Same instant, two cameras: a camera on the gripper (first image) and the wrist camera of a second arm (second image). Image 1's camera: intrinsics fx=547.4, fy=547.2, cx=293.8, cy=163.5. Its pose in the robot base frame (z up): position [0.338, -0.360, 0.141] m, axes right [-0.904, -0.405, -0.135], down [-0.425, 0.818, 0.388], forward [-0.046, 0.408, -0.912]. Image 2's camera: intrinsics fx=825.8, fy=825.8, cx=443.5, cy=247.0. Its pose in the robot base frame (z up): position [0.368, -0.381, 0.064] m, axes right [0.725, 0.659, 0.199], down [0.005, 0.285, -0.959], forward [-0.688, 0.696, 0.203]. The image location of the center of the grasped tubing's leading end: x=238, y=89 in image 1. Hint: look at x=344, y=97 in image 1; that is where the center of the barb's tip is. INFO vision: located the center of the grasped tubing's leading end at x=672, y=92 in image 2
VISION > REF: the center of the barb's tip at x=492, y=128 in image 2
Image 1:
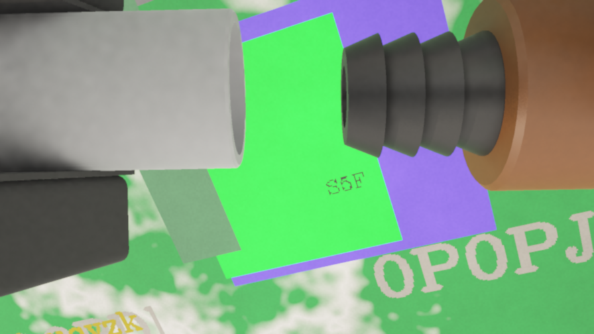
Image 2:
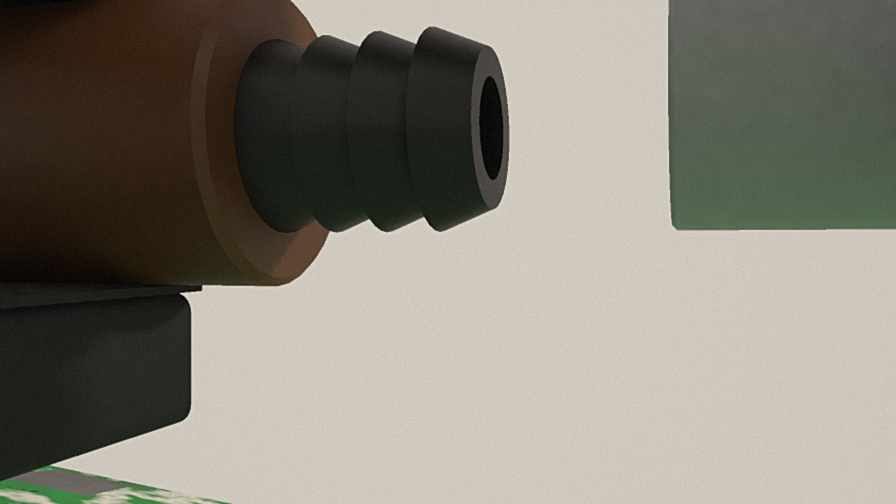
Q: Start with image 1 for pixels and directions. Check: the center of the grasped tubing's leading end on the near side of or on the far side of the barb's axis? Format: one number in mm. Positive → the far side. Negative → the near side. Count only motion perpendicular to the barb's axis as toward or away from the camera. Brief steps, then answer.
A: Image 1: leading end at x=238, y=89, barb at x=344, y=97
Image 2: leading end at x=672, y=92, barb at x=492, y=128
Let g be the gap along the axis, d the offset away from image 1's camera, and s the offset downward in image 1
s ≈ -1.0 mm
In image 1 it looks 11.1 mm out along the axis: 1.0 g + 0.08 d = 11.1
In image 2 it looks -1.7 mm across the axis (down is positive): 0.99 d + 0.13 s = -1.7
Solving: g = 11.2 mm, d = -1.6 mm
Answer: -1.6
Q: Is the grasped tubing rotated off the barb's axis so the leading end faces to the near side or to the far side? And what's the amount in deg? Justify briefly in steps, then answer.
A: If it were straight, the grasped tubing would be seen about 96° from end-on
It's seen about 96° from end-on
Its back end leans 96 - 96 = 0°
Answer: 0°
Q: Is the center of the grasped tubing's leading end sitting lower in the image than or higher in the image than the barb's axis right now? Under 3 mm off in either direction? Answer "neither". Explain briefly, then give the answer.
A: Leading end at x=238, y=89, barb at x=344, y=97
Gap along the axis ≈ 11.3 mm
Pushed straight on, it lands at x=345, y=87
Its miss has a component of 9.6 px toward the top of the picture
Scale that way ≈ 9.46 px/mm
Offset = 9.6 / 9.46 = 1.0 mm
Answer: neither
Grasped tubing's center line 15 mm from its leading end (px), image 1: x=96, y=92
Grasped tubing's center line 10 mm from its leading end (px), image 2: x=857, y=82
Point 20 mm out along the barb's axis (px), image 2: x=829, y=113
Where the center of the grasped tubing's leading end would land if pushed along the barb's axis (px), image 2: x=488, y=101
